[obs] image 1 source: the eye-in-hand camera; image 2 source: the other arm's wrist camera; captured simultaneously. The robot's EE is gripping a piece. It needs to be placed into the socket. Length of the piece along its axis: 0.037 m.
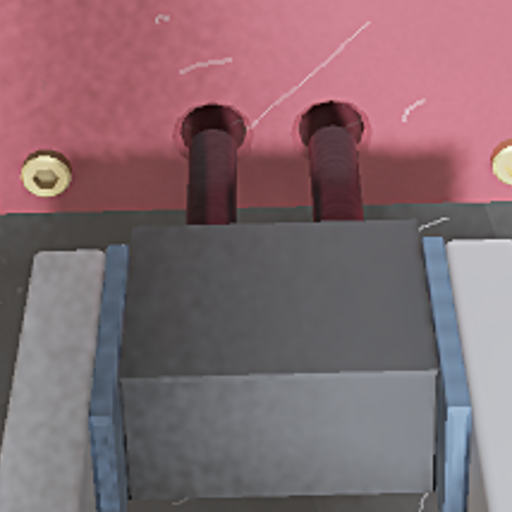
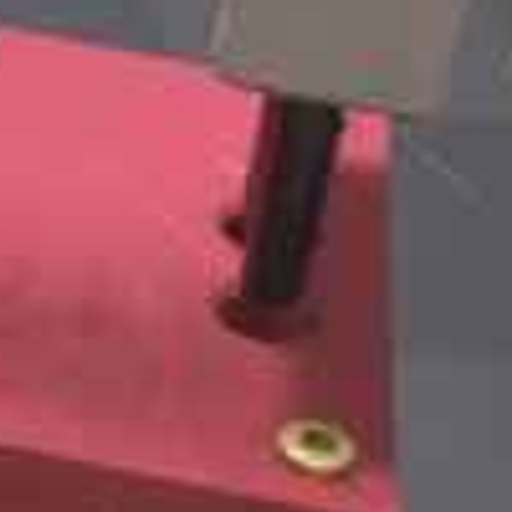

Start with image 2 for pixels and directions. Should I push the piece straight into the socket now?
Yes. It's lined up and straight, so push it straight in.
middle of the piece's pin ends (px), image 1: (272, 146)
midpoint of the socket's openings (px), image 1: (272, 134)
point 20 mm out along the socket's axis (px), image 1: (275, 271)
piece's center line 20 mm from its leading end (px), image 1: (276, 287)
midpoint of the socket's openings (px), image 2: (266, 269)
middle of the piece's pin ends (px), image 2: (271, 247)
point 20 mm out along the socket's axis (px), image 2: (318, 33)
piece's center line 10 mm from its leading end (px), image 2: (297, 130)
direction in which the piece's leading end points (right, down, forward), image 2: [-0.09, 0.90, 0.42]
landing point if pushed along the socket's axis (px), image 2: (266, 269)
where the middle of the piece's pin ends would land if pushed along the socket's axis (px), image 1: (272, 134)
